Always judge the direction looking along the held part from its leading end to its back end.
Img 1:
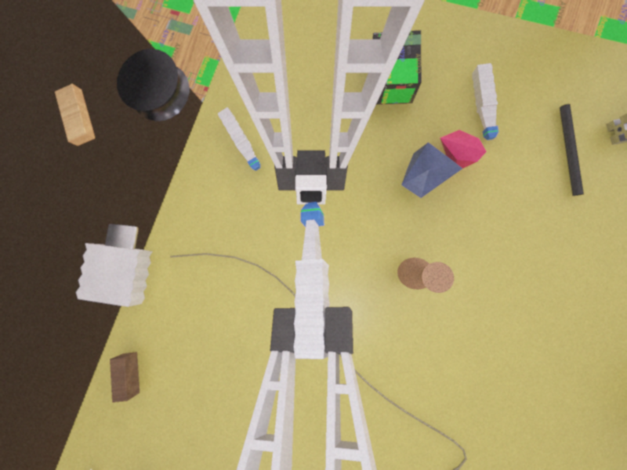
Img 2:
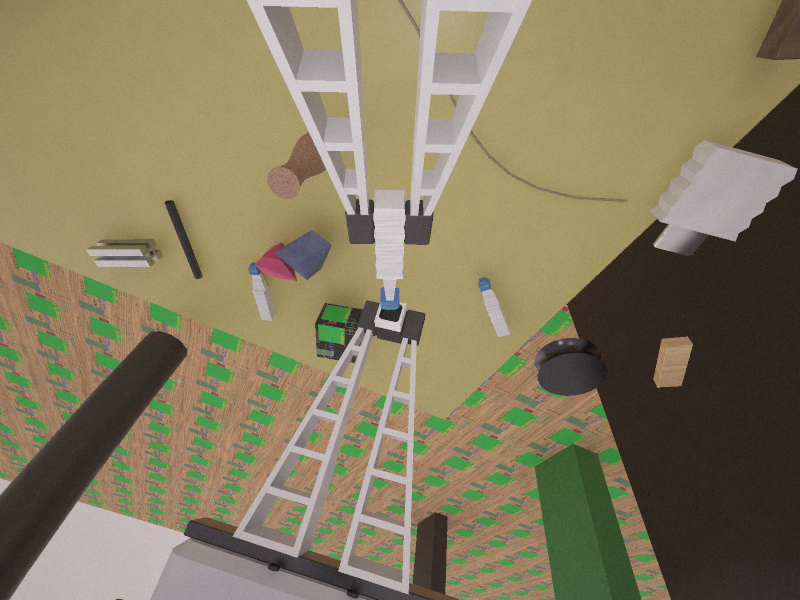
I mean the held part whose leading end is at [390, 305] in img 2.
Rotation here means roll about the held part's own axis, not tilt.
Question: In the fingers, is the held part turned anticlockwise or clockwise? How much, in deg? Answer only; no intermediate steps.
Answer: 0°

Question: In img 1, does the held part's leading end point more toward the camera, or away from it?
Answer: Away
